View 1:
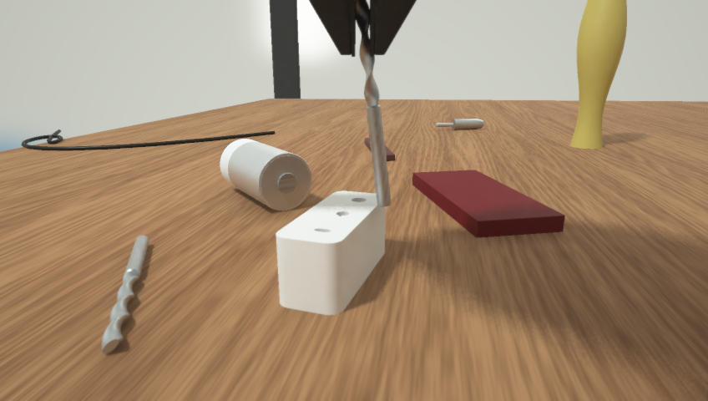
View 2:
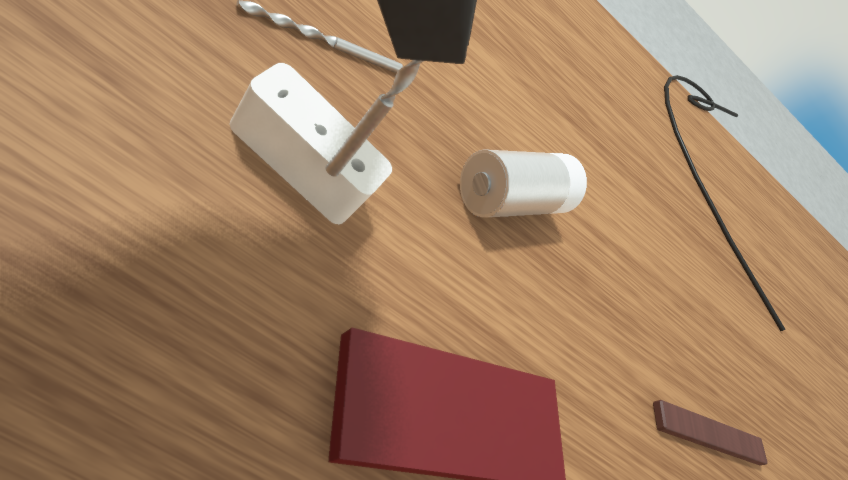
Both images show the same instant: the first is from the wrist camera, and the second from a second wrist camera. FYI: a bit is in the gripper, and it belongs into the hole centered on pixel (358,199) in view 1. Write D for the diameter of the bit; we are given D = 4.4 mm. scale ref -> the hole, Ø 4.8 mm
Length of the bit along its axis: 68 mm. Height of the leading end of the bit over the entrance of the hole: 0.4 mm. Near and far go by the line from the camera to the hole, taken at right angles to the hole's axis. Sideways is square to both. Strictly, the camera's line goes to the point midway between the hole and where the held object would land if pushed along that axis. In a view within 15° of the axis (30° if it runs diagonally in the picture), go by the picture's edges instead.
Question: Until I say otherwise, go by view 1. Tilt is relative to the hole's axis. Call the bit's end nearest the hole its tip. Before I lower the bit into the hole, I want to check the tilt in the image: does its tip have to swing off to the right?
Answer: No
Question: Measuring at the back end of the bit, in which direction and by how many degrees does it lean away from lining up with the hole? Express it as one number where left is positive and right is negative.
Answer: +7°
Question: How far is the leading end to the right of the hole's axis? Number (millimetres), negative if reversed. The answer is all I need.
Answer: 8
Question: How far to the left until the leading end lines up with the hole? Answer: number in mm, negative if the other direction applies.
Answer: 8
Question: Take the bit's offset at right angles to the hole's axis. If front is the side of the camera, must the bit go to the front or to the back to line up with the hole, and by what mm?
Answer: To the back, 7 mm.
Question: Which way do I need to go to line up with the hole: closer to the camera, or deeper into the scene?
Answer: Deeper into the scene.
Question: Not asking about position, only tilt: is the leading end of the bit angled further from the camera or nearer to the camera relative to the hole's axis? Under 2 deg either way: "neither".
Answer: neither
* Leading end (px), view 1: [384, 205]
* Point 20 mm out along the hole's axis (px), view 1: [358, 138]
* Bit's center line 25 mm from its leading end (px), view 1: [375, 124]
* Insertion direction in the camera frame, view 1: [0.01, 0.96, 0.28]
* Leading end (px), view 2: [331, 171]
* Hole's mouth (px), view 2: [358, 165]
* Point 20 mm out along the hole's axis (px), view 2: [392, 127]
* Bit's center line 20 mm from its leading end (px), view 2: [366, 126]
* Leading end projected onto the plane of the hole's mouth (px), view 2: [331, 172]
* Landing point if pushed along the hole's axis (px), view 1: [384, 206]
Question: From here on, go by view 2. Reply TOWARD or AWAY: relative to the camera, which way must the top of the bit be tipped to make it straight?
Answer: TOWARD
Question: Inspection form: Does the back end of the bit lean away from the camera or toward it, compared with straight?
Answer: The back end leans 7° away from the camera.
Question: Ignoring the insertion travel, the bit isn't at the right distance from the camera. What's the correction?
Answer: Move it farther from the camera.
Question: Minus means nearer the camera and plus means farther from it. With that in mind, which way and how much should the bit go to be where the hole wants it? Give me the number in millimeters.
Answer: +10 mm
